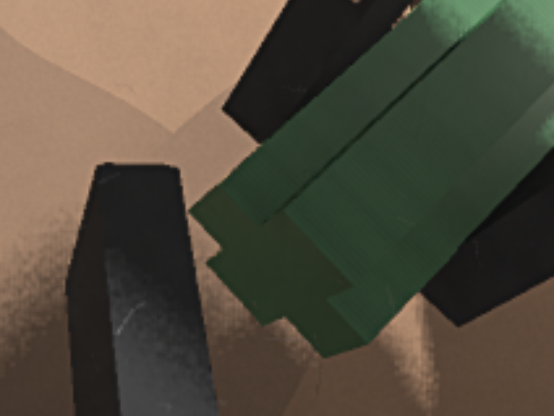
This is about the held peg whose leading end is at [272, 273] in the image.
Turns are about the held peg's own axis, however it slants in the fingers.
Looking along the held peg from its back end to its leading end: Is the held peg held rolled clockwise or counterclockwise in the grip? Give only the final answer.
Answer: Counterclockwise

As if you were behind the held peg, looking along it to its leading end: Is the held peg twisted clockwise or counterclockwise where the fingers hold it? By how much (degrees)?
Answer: Counterclockwise, 7°

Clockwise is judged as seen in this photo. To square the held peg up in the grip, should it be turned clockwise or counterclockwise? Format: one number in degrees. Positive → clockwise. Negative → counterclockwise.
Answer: -7

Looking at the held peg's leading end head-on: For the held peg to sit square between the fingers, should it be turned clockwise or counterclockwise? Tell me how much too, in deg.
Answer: Counterclockwise, 7°
